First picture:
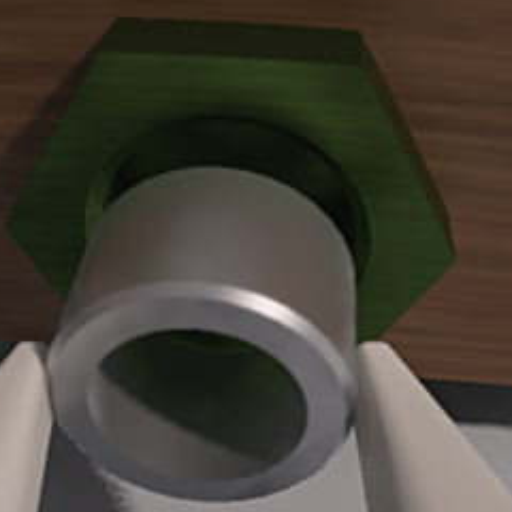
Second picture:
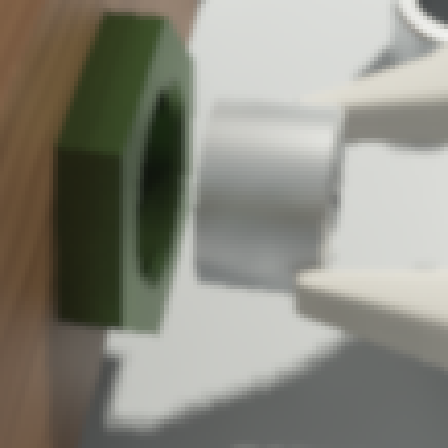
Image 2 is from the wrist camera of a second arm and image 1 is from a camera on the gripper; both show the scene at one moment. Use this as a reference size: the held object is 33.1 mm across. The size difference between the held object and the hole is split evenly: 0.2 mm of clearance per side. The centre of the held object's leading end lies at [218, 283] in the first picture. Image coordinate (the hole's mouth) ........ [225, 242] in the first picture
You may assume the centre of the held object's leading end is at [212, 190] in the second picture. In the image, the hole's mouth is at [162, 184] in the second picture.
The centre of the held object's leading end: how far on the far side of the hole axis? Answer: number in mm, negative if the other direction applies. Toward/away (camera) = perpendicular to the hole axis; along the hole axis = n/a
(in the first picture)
0
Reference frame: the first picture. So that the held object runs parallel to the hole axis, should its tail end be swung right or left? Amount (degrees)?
0°
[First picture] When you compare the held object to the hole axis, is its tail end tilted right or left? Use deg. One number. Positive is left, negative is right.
0
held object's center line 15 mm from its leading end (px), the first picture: [204, 369]
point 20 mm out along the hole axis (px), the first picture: [207, 346]
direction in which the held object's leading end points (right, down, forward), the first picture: [0.14, -0.67, 0.73]
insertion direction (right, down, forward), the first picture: [0.15, -0.67, 0.73]
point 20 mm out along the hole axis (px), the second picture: [277, 197]
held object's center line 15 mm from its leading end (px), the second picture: [299, 198]
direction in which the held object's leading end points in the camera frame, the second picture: [-0.99, -0.09, 0.10]
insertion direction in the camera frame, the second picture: [-0.99, -0.09, 0.11]
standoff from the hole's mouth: 9 mm
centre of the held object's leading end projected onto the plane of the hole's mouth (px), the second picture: [162, 184]
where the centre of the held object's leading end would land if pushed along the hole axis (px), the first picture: [225, 241]
